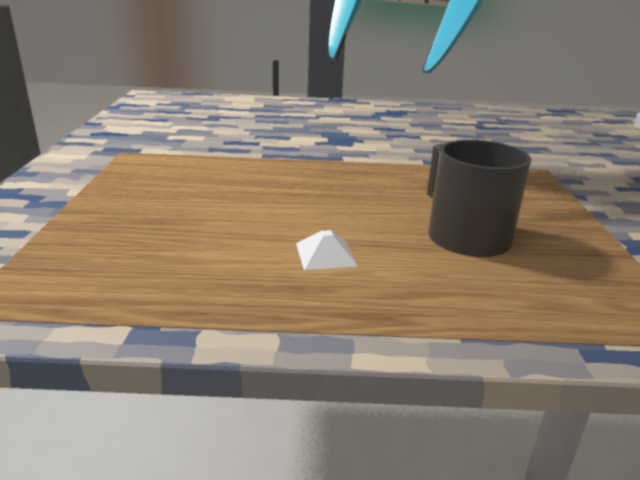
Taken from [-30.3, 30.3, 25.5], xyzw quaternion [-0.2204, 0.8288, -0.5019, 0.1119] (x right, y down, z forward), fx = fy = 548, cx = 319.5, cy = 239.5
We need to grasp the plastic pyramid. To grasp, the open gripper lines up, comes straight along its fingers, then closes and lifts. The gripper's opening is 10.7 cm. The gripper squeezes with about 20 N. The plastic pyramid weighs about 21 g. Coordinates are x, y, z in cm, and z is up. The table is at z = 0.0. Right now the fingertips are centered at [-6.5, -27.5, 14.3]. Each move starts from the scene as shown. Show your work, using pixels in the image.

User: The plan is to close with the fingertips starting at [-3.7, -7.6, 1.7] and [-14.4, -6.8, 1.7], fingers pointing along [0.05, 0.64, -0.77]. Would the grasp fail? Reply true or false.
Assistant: Open fingertips: [255, 230] and [354, 264]
Their height above the table: 1.7 cm
Way in: clear.
Between the pads: nothing. They close 0.5 cm to the side of it.
Answer: true

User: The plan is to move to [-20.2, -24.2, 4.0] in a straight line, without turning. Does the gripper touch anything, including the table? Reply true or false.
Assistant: Path of the gripper's tip: [377, 64] to [477, 187]
Height above the table: 14.3 cm to 4.0 cm
After 10.1 cm, a finger hits the mug at [491, 143].
Answer: true
